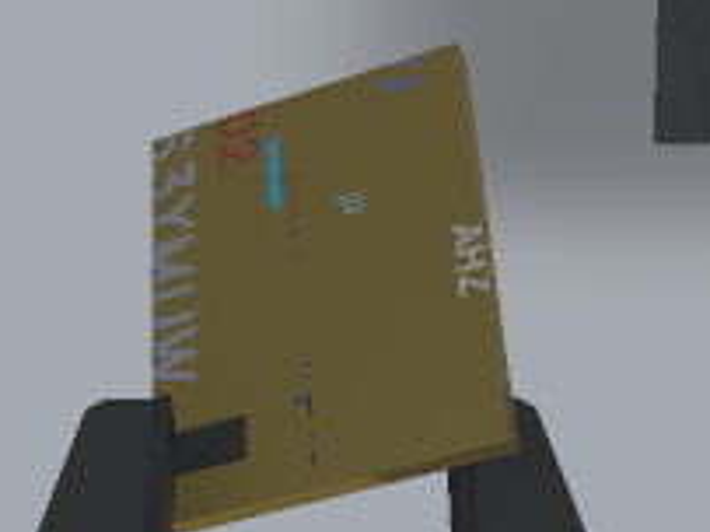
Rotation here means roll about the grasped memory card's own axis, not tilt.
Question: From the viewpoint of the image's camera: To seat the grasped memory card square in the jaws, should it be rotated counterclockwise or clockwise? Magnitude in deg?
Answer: Clockwise, 23.2°

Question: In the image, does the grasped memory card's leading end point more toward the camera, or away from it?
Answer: Away

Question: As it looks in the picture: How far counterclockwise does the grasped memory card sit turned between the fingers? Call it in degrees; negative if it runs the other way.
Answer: +23.2
